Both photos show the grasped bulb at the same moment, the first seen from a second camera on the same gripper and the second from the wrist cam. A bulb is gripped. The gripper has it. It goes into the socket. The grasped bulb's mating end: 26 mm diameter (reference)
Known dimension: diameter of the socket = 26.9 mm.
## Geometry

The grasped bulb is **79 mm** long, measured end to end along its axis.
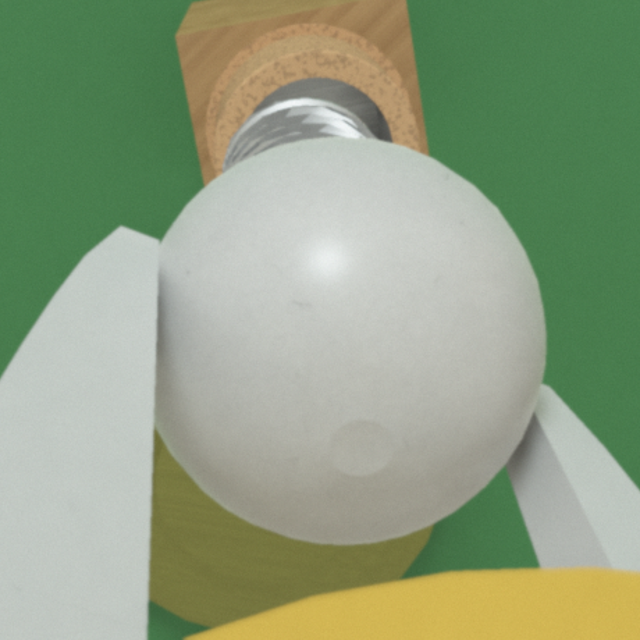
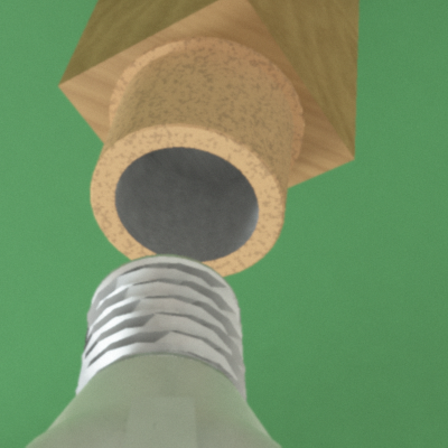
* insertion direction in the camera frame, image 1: [0.04, -0.27, 0.96]
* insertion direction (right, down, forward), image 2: [0.14, -0.57, 0.81]
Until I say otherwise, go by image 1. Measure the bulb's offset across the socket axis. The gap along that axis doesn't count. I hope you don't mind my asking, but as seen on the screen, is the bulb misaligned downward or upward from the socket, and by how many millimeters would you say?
Upward, 1.5 mm
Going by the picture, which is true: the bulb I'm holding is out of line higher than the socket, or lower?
higher
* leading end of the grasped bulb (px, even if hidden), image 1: [302, 172]
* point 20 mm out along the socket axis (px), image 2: [169, 279]
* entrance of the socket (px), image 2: [186, 206]
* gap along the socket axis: 24.0 mm
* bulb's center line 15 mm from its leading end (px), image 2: [162, 372]
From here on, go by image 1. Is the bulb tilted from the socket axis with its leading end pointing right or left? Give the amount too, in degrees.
left, 2°
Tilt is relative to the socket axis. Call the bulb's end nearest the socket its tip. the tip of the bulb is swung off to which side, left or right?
left
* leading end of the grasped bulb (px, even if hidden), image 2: [165, 312]
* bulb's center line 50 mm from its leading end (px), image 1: [333, 317]
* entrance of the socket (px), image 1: [316, 154]
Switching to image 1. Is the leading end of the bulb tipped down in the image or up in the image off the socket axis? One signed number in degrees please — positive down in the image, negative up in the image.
-9
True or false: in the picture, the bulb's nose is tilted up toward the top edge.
True
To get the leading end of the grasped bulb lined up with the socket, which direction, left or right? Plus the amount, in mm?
right, 3.6 mm
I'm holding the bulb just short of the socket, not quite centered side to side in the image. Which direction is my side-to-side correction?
Rightward.
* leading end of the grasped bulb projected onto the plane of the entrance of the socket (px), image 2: [186, 223]
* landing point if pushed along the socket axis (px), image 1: [296, 145]
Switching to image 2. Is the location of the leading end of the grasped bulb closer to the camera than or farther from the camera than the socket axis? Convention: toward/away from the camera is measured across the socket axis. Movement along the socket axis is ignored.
farther
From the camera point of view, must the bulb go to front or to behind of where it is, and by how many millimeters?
To front, 3.8 mm
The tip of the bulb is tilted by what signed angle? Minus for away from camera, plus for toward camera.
-7°
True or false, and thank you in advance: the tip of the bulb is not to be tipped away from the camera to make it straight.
True
